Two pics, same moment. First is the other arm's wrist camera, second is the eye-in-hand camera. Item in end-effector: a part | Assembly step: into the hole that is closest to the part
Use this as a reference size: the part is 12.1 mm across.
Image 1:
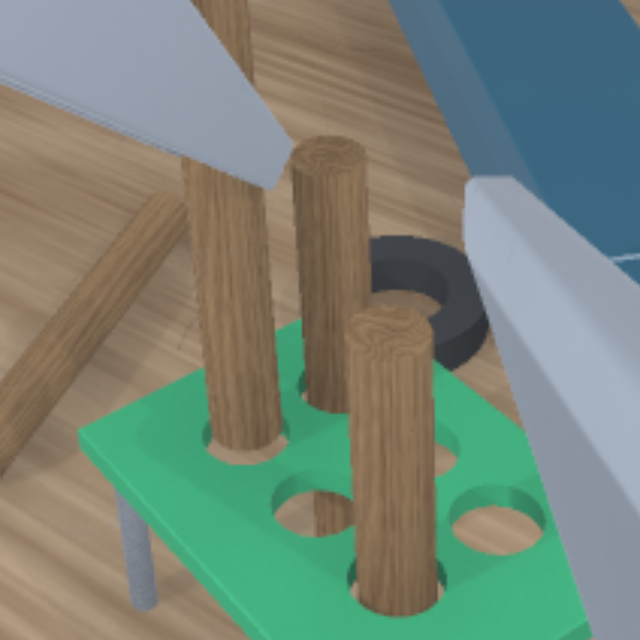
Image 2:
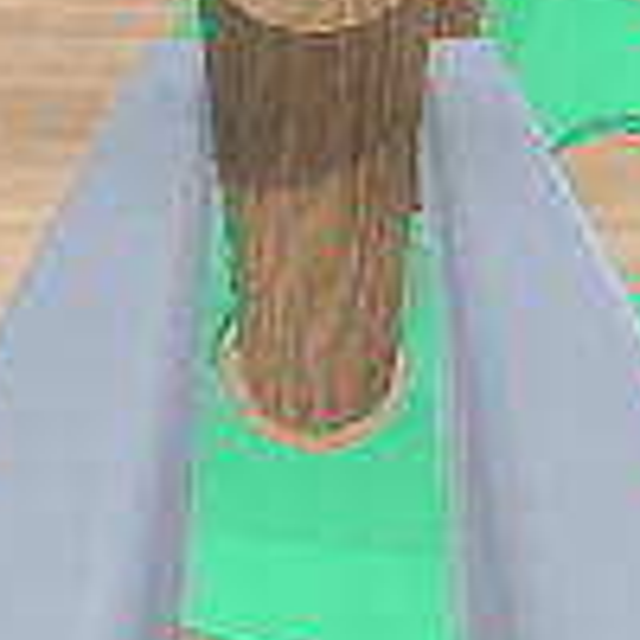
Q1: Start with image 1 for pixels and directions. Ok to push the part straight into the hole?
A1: Yes. It's lined up and straight, so push it straight in.
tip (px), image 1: [246, 426]
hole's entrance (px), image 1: [246, 433]
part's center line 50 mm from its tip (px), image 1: [223, 180]
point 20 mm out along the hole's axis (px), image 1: [237, 342]
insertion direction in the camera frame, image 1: [0.09, 0.86, 0.51]
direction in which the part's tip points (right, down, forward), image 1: [0.10, 0.86, 0.51]
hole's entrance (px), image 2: [309, 357]
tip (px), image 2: [317, 355]
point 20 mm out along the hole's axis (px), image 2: [308, 290]
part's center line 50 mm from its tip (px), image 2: [316, 160]
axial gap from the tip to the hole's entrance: 2 mm
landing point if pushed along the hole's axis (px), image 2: [317, 363]
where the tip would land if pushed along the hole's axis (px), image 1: [247, 437]
